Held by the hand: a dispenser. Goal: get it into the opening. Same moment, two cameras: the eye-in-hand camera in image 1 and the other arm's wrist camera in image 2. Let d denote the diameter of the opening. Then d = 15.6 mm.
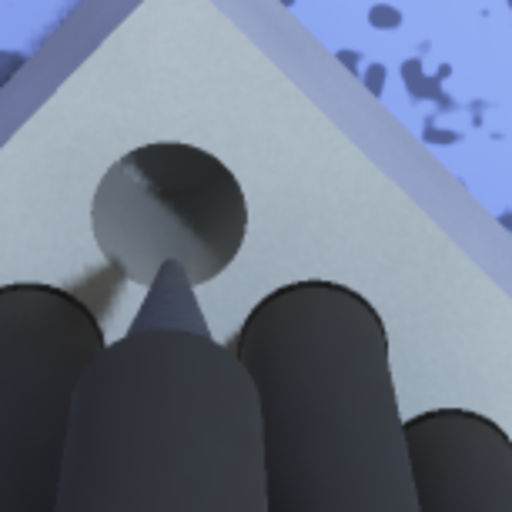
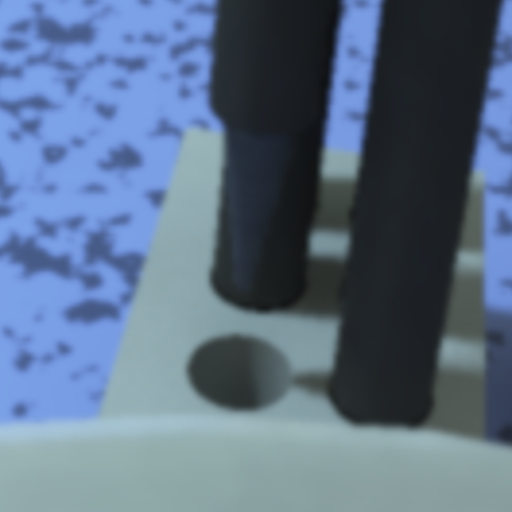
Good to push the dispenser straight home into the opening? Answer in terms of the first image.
Yes. It's lined up and straight, so push it straight in.
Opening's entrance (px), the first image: (169, 217)
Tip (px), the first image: (172, 270)
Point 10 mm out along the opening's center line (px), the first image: (167, 253)
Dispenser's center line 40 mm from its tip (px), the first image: (163, 471)
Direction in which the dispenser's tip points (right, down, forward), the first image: [-0.01, -0.47, 0.88]
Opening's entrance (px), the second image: (240, 371)
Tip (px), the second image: (243, 286)
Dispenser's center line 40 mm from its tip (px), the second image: (269, 45)
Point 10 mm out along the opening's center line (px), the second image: (245, 318)
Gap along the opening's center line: 1.56 cm
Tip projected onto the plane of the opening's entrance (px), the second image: (234, 370)
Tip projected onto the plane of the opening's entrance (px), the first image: (174, 212)
